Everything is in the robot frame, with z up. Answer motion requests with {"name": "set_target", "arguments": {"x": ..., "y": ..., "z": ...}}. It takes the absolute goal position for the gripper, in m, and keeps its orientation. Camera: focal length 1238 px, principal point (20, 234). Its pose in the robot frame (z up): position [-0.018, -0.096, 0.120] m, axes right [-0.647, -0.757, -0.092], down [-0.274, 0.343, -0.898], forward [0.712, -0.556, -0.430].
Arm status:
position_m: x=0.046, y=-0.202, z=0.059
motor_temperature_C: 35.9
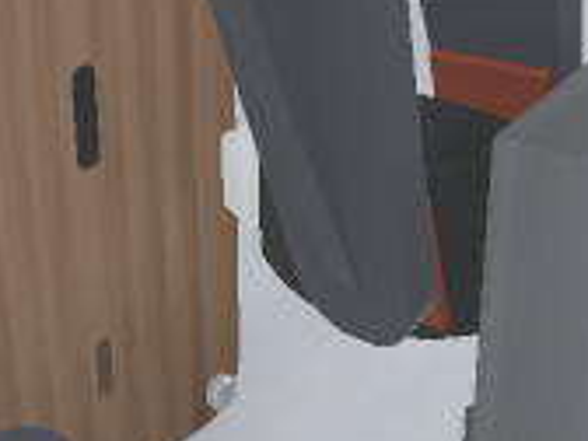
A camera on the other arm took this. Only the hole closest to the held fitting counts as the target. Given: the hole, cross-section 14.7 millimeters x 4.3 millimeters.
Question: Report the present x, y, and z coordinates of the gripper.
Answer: x=0.046, y=-0.202, z=0.059

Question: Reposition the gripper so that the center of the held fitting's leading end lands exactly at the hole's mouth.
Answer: {"name": "set_target", "arguments": {"x": 0.073, "y": -0.204, "z": 0.059}}

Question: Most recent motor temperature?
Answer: 35.9 C
